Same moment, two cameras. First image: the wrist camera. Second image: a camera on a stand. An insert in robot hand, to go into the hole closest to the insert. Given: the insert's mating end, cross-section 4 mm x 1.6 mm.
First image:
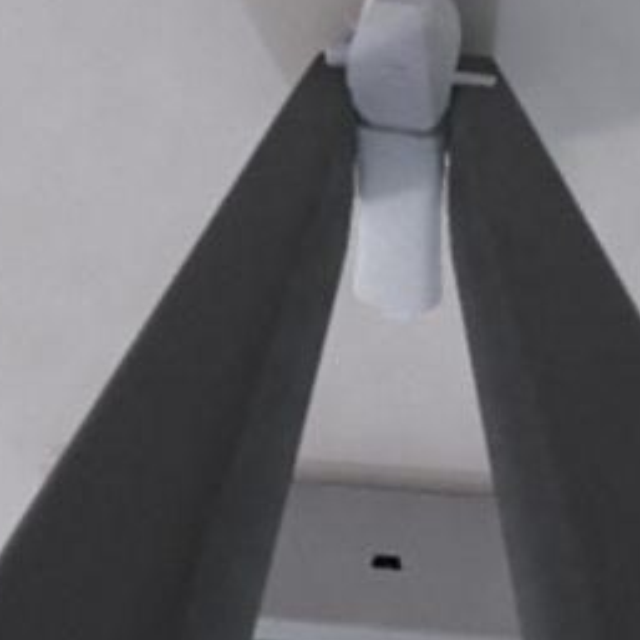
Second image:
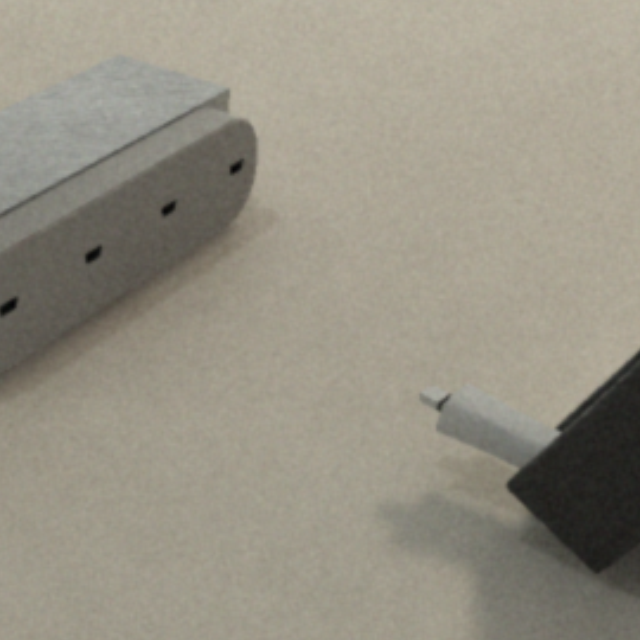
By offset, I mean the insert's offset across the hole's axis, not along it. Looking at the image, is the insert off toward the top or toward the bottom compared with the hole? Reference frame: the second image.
It's off toward the bottom of the image.
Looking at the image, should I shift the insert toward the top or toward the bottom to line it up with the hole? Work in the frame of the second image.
Shift it toward the top of the image.
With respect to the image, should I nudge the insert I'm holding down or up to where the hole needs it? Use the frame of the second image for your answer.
up
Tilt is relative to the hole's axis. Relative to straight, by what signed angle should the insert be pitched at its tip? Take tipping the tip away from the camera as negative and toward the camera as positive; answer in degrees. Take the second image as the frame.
-4°
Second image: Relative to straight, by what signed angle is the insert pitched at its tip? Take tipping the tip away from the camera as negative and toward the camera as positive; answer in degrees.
+4°
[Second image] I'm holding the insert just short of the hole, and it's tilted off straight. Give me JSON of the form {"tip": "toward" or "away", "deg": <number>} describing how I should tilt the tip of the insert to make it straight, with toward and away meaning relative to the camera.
{"tip": "away", "deg": 4}
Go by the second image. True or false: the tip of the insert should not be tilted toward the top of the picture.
True
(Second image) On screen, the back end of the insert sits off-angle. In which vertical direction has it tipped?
Down
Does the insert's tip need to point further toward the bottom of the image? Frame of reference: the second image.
Yes
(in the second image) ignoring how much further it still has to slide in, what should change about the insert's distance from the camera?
make it closer
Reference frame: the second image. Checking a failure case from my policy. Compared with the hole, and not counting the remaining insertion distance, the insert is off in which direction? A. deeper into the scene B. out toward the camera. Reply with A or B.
A
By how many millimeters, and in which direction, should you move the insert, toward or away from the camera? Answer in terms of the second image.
0.6 mm toward the camera
